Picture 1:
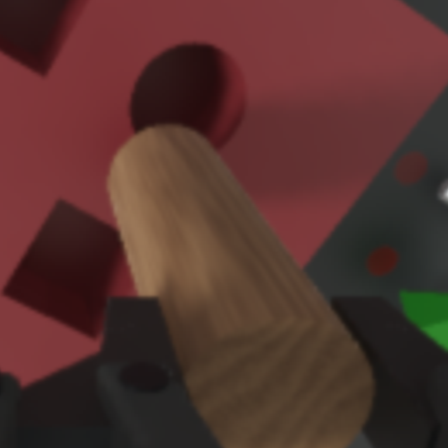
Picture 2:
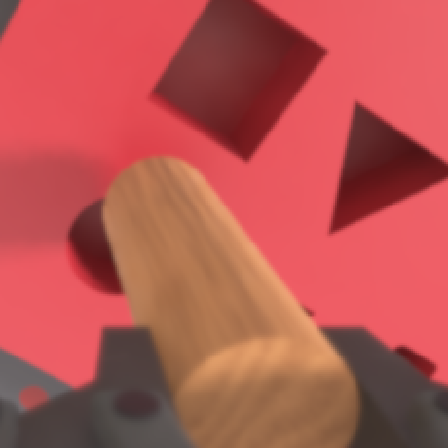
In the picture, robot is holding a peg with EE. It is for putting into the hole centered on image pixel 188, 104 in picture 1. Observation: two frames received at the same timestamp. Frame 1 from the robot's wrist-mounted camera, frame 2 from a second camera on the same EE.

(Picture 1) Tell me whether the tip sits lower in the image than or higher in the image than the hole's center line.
lower

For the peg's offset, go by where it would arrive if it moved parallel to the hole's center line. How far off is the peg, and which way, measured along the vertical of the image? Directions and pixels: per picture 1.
11.3 mm toward the bottom

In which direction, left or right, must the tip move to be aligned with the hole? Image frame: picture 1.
right

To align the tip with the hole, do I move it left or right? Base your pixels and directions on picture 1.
right

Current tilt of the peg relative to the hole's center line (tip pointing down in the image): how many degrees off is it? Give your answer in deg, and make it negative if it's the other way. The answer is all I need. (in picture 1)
0
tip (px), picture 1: [164, 180]
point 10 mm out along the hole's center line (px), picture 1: [201, 117]
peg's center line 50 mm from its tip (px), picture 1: [223, 301]
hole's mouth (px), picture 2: [119, 246]
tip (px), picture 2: [156, 210]
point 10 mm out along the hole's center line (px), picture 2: [122, 264]
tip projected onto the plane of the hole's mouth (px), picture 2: [151, 194]
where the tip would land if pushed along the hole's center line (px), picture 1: [153, 163]
